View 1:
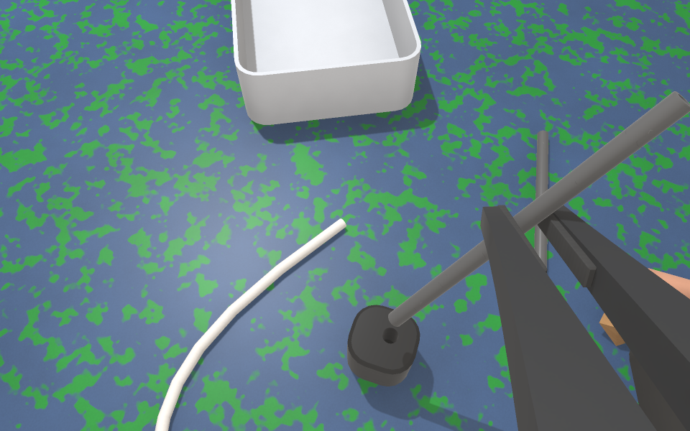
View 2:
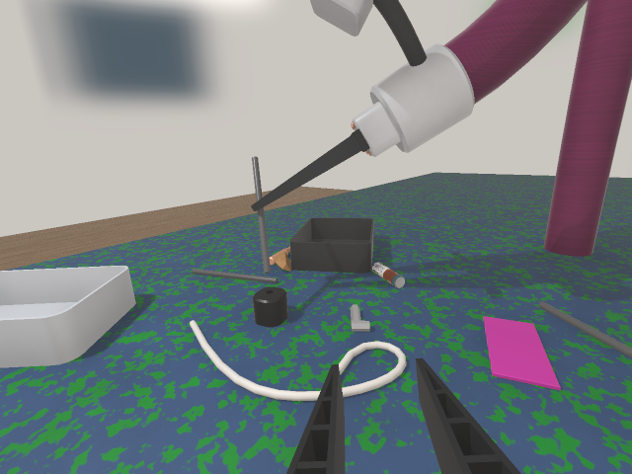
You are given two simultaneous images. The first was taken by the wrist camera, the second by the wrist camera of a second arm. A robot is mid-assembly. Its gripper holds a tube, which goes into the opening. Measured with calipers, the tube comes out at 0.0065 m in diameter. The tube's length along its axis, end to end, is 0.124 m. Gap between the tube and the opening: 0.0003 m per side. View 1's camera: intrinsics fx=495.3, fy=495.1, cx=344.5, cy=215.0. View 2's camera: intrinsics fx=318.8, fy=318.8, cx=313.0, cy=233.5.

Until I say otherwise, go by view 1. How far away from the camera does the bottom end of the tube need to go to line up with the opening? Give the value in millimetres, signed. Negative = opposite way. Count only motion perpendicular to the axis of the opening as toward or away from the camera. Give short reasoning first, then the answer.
View 1: tip at (394, 319), opening at (390, 335)
View 2: tip at (267, 272), opening at (269, 291)
Let g be the gap along the axis, d the offset away from view 1's camera, and s the offset to the right in view 1
s ≈ -0.1 mm
In view 1 it looks 6.7 mm out along the axis: 0.3 g + 0.95 d = 6.7
In view 2 it looks 18.1 mm out along the axis: 0.9 g + 0.24 d + 0.35 s = 18.1
Solving: g = 19.9 mm, d = 0.8 mm
=> -0.8

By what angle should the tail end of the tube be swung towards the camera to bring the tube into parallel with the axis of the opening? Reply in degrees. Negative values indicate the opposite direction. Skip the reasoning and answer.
22
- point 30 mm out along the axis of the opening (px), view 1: (396, 312)
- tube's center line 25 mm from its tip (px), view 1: (433, 289)
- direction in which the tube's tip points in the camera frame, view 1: [-0.53, 0.58, 0.62]
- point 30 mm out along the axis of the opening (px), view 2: (267, 262)
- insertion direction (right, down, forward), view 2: [0.04, 0.96, 0.27]
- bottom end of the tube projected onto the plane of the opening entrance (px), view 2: (269, 291)
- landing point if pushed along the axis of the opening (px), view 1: (390, 334)
